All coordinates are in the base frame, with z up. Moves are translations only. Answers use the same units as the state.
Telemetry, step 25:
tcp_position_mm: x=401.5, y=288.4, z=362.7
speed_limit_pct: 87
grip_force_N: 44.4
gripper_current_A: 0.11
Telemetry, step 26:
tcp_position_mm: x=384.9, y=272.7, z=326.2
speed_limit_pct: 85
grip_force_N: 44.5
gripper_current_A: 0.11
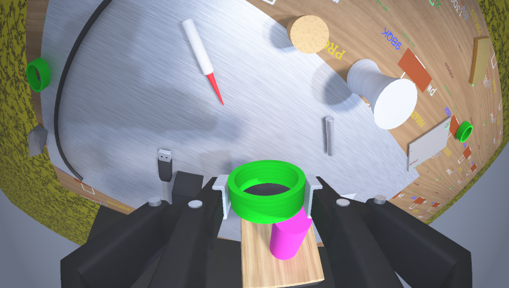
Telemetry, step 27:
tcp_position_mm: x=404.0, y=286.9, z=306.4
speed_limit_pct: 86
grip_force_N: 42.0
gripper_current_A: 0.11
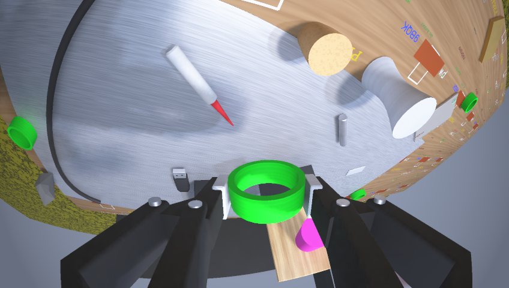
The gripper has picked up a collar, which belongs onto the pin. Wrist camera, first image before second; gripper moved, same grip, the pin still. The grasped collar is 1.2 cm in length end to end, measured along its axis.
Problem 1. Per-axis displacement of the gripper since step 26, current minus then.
x=19.1, y=14.2, z=-19.8
